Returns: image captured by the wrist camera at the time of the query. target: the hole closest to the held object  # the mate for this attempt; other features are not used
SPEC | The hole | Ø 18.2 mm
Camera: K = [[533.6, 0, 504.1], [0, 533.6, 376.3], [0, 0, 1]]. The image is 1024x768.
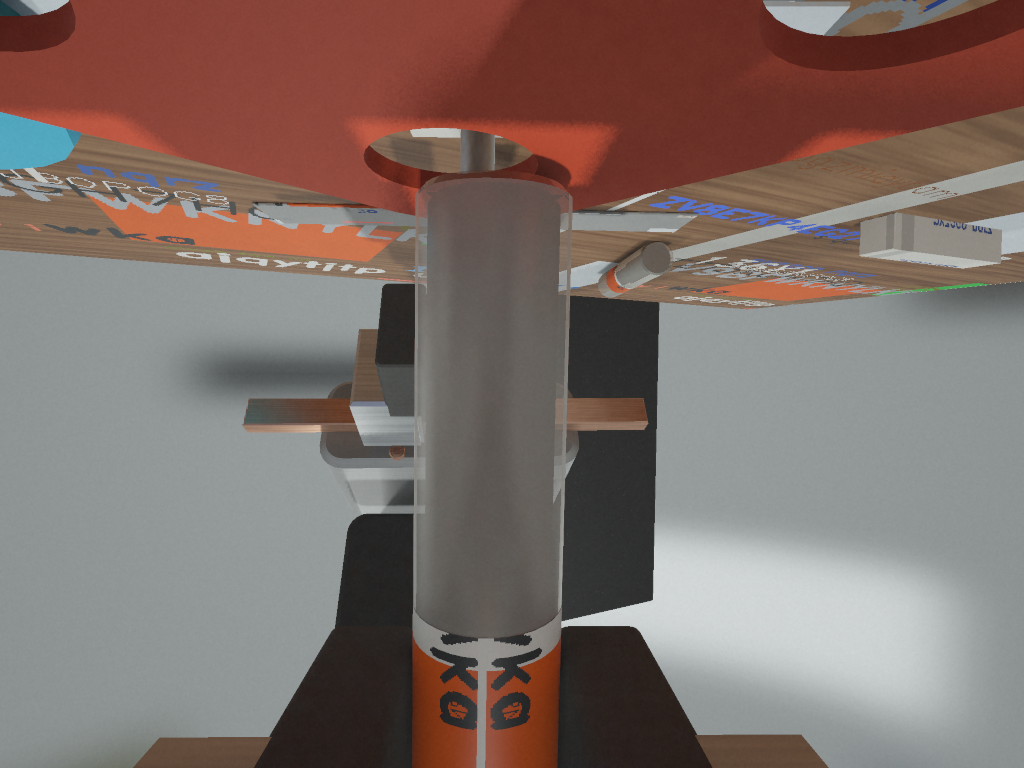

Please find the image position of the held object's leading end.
[494, 191]
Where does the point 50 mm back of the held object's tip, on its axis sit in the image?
[487, 623]
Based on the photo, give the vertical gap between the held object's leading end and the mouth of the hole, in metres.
0.0017 m
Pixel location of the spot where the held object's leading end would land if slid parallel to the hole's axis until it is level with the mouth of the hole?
[494, 175]
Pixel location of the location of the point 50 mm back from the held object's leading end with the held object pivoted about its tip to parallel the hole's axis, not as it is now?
[488, 634]
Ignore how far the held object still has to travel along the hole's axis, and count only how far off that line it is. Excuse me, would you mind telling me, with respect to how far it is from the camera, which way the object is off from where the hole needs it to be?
Too far from the camera
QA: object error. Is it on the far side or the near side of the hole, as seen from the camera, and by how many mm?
Far side, 2.6 mm
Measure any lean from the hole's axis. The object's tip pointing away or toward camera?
toward
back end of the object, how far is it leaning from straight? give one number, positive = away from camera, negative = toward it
+3°
